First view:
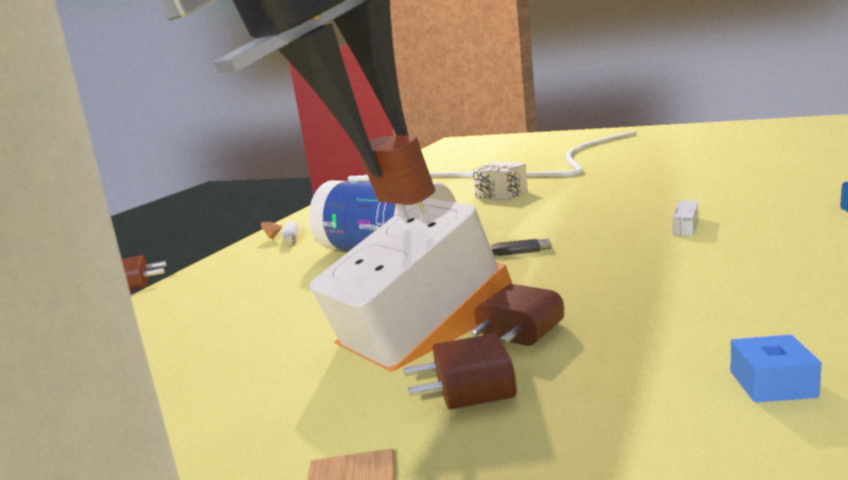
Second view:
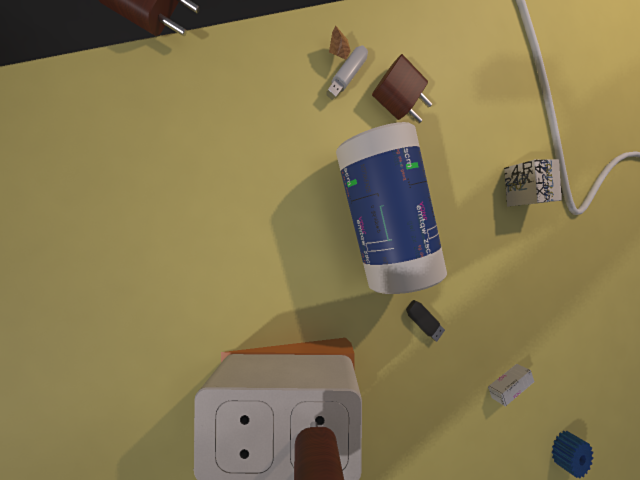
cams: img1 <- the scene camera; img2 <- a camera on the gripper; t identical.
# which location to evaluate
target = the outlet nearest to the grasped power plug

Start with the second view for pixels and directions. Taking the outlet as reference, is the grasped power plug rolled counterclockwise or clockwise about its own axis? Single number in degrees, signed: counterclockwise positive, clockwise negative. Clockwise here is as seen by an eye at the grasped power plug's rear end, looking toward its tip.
1
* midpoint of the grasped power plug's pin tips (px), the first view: (415, 220)
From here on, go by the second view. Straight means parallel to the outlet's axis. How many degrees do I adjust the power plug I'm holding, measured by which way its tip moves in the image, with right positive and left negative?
5°
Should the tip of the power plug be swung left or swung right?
It should be swung right.
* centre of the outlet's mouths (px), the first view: (421, 222)
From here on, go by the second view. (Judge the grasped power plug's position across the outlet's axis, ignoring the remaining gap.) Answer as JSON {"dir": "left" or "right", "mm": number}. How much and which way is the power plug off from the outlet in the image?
{"dir": "left", "mm": 3}
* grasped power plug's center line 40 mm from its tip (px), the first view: (391, 157)
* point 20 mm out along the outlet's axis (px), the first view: (408, 193)
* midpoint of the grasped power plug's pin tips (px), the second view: (313, 442)
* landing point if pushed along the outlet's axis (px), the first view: (417, 225)
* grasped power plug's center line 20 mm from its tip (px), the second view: (316, 475)
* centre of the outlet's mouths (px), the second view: (319, 437)
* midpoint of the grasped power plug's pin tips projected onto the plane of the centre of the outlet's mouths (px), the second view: (313, 438)
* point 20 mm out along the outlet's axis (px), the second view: (319, 470)
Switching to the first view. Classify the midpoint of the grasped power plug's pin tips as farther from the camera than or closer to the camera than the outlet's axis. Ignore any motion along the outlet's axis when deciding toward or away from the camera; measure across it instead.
closer
